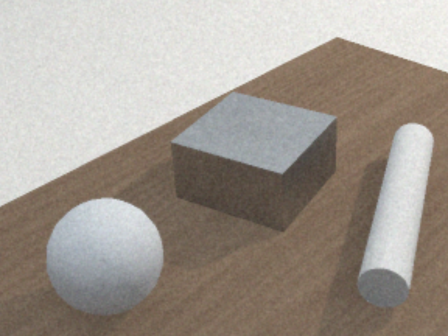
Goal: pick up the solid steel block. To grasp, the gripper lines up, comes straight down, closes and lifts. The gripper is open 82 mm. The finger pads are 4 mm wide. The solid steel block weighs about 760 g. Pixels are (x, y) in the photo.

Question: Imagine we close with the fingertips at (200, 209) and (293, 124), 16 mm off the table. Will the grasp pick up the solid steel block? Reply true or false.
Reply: true
